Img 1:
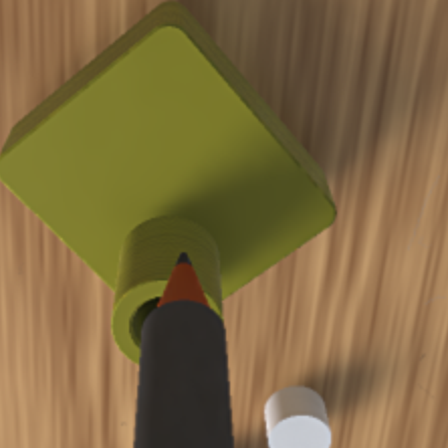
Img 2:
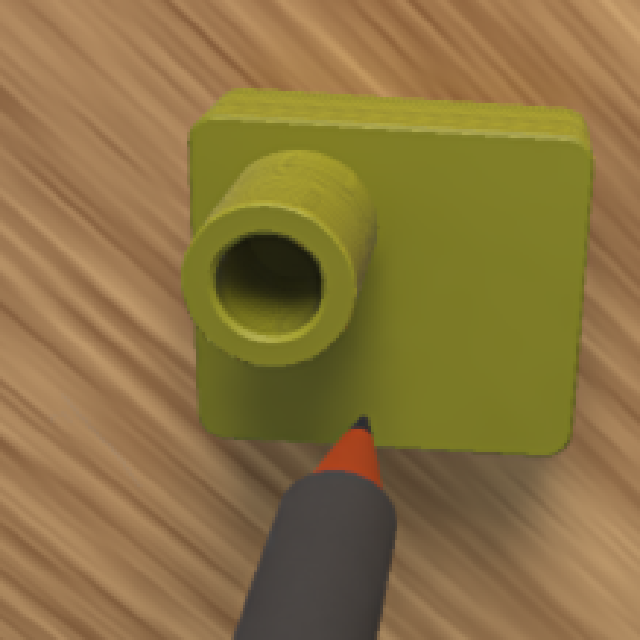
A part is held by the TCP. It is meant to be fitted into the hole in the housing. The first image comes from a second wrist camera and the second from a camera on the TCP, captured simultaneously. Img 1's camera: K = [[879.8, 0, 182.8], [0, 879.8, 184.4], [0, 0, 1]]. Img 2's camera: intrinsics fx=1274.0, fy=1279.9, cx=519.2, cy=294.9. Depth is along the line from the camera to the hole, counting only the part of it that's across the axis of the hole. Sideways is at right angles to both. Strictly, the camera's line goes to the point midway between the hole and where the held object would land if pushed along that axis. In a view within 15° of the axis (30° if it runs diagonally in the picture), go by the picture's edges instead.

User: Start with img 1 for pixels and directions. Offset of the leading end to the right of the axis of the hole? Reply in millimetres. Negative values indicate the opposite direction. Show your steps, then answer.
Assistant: Leading end at (183, 254), hole at (167, 327)
Gap along the axis ≈ 7.2 mm
Pushed straight in, it lands at (183, 239)
Its miss has a component of 14.7 px to the right
Scale that way ≈ 4.03 px/mm
Offset = 14.7 / 4.03 = 3.6 mm
So: 3.6
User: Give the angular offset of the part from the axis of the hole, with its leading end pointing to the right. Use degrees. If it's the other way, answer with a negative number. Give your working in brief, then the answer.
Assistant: Leading end at (183, 254)
50 mm back along its center line: (183, 393)
If it were straight, that would be at (183, 393)
The difference has a component of 0.1 px to the right
At about 5.46 px/mm, that's 0.1 / 5.46 = 0.0 mm
Its back end leans asin(0.0 / 50) = 0° that way
So: 0
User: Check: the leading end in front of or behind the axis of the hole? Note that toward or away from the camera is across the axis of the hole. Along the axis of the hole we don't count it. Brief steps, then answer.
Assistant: Img 1: leading end at (183, 254), hole at (167, 327)
Img 2: leading end at (363, 419), hole at (268, 287)
Let g be the gap along the axis, d the offset away from img 1's camera, and s the offset to the right in img 1
s ≈ 3.6 mm
In img 1 it looks -16.8 mm out along the axis: 0.57 g + 0.82 d - 0.01 s = -16.8
In img 2 it looks 23.7 mm across the axis (right is positive): -0.97 d - 0.26 s = 23.7
Solving: g = 7.1 mm, d = -25.4 mm
So: In front
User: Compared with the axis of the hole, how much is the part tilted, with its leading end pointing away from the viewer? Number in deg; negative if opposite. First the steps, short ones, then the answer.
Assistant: Leading end at (183, 254)
50 mm back along its center line: (183, 393)
If it were straight, that would be at (183, 393)
The difference has a component of 0.3 px away from the viewer
At about 4.36 px/mm, that's 0.3 / 4.36 = 0.1 mm
Its back end leans asin(0.1 / 50) = 0° that way
So: 0
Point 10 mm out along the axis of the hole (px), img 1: (166, 351)
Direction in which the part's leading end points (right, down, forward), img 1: [0.00, -0.44, 0.90]
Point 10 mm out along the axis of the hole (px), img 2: (256, 310)
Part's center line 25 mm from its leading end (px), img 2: (343, 497)
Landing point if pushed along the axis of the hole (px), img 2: (368, 400)
